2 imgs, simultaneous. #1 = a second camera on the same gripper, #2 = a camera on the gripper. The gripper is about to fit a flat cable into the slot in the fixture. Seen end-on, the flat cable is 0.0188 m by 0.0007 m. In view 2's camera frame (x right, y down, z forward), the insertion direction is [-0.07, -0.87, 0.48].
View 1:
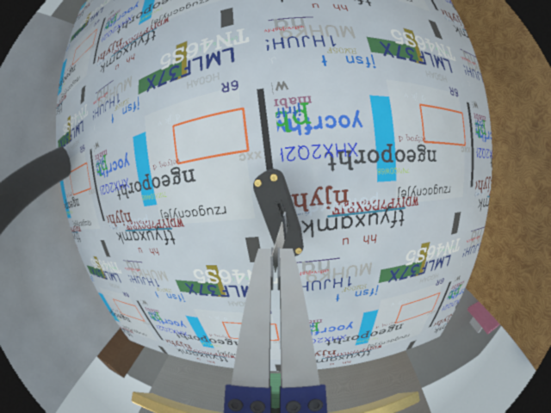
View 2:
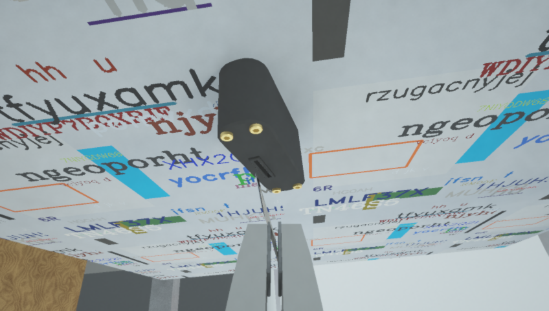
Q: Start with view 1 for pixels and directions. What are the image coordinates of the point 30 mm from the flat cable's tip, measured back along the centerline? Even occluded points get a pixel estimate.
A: (276, 255)

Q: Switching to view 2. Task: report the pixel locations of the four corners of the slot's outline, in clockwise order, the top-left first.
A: (253, 161), (257, 160), (271, 177), (267, 178)

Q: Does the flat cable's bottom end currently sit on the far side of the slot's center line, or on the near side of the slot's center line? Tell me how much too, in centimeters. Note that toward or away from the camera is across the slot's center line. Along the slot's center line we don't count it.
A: near side, 0.11 cm

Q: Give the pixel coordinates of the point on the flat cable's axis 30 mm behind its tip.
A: (272, 237)

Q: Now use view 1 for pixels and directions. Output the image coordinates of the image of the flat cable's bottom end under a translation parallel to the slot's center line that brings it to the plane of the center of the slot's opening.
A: (286, 217)

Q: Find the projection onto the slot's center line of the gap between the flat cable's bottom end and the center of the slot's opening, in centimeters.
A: 0.98 cm

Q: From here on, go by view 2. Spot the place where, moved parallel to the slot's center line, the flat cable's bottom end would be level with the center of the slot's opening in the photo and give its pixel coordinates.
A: (257, 169)

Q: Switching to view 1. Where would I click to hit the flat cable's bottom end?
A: (285, 221)

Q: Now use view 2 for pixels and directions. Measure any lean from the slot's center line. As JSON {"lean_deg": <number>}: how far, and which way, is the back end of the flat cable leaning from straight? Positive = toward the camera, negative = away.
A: {"lean_deg": 24.9}

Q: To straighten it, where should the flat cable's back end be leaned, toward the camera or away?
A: It should be leaned away from the camera.

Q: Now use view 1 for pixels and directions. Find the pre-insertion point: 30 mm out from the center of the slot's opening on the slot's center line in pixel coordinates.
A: (281, 230)

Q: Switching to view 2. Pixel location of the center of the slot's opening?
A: (262, 169)

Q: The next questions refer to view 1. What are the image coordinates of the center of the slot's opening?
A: (282, 215)

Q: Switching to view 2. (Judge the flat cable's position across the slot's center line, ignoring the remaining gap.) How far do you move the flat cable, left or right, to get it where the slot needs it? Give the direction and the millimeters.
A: 2.6 mm right

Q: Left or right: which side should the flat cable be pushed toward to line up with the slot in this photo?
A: right

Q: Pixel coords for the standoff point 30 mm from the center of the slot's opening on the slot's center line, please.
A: (266, 230)

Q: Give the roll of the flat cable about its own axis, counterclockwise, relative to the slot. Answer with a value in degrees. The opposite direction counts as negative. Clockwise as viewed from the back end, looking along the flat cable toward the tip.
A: -16.8

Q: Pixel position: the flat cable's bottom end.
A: (258, 187)

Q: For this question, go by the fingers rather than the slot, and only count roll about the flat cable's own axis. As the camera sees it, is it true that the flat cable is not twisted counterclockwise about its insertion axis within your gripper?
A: No

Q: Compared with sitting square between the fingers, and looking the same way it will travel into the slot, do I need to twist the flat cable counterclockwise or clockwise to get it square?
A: clockwise

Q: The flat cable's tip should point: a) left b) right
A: b

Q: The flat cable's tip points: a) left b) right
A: a

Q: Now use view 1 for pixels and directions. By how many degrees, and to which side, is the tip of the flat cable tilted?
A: 7.8° to the right

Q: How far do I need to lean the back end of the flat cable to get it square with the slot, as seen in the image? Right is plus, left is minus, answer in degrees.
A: 7.8°
